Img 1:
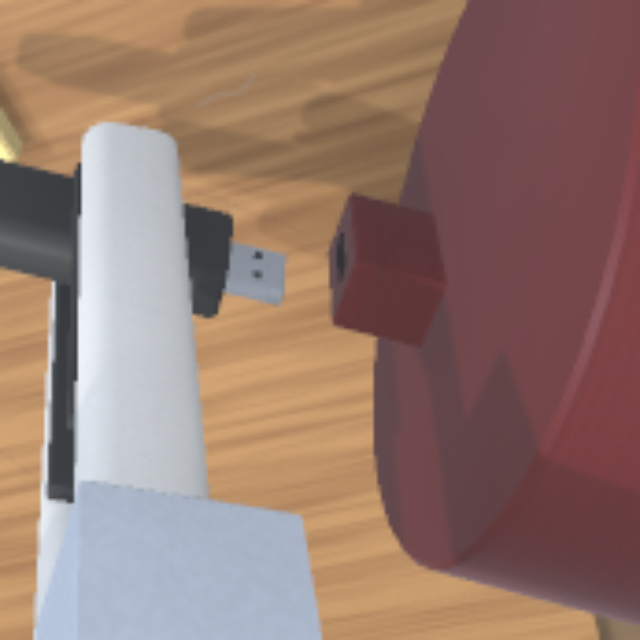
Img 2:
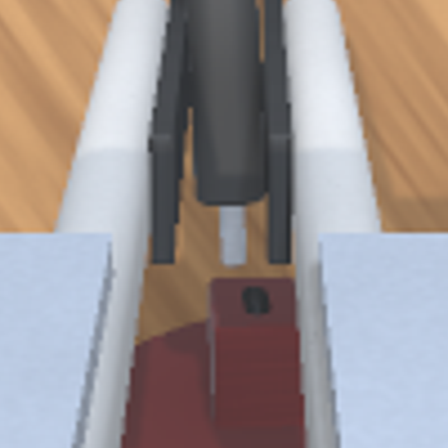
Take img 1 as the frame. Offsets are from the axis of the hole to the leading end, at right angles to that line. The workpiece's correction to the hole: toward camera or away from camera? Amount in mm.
Away from camera, 2.0 mm.
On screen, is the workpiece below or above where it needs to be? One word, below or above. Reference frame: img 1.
below
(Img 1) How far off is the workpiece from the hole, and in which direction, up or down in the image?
4.3 mm down
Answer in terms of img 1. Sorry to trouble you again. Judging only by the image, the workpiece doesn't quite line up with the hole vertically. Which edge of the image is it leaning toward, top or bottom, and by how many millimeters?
Bottom, 4.3 mm
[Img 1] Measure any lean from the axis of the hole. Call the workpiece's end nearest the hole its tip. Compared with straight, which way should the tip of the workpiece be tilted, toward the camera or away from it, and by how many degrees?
Away from the camera, 2°
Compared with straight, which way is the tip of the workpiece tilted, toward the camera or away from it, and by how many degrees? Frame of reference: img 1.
Toward the camera, 2°
